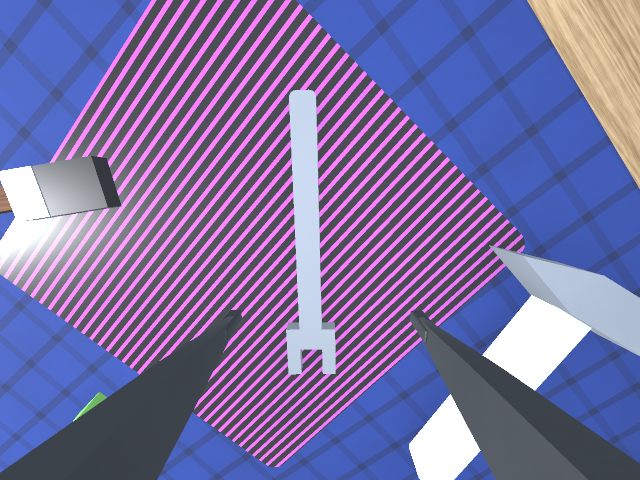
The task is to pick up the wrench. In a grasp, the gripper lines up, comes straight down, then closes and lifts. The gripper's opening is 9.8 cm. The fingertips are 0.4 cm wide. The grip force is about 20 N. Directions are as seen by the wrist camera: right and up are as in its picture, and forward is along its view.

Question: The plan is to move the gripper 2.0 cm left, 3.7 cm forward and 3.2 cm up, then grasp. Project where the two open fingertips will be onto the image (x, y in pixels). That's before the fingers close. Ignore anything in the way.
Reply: (231, 256) and (363, 256)

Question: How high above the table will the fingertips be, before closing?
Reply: 1.5 cm

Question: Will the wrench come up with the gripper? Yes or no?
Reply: No

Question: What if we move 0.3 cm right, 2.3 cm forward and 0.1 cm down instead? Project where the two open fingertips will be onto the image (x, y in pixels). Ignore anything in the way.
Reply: (257, 305) and (401, 306)

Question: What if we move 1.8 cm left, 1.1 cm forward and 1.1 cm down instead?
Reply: (219, 326) and (373, 327)

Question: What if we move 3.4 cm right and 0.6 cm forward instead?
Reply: (301, 312) and (462, 313)
